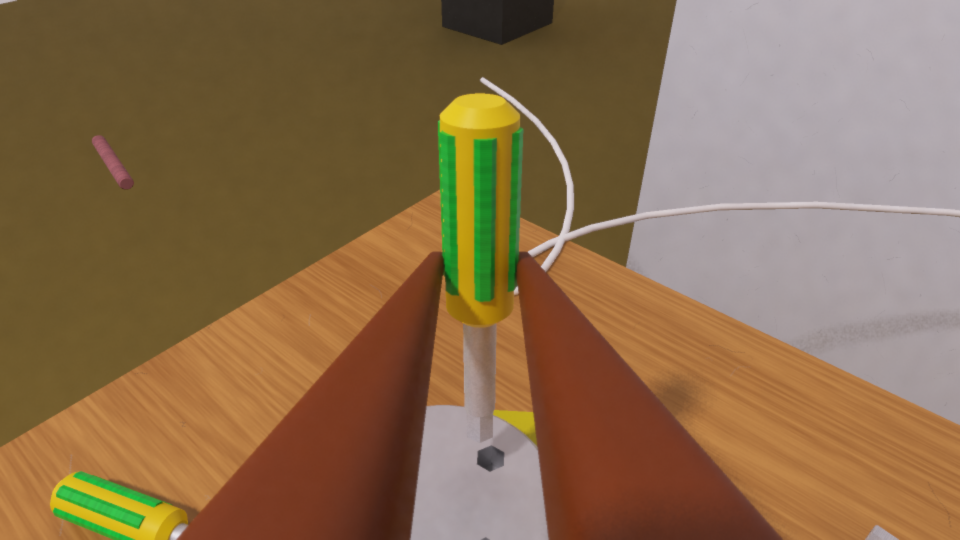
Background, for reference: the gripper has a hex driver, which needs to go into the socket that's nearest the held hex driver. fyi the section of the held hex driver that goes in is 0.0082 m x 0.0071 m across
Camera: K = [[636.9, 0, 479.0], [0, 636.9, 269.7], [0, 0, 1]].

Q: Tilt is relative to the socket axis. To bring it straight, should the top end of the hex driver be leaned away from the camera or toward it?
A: Lean it 8 degrees toward the camera.
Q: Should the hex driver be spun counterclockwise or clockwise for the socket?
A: Clockwise
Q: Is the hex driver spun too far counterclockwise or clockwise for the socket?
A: Counterclockwise
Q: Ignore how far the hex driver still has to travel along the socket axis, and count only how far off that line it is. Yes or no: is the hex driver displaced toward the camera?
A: Yes
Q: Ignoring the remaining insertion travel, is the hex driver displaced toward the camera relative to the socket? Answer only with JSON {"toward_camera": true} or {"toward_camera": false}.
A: {"toward_camera": true}
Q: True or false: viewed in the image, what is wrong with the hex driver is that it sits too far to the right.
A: False
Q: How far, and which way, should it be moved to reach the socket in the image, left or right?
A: 3 mm right
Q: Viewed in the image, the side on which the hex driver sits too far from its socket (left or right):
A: Left
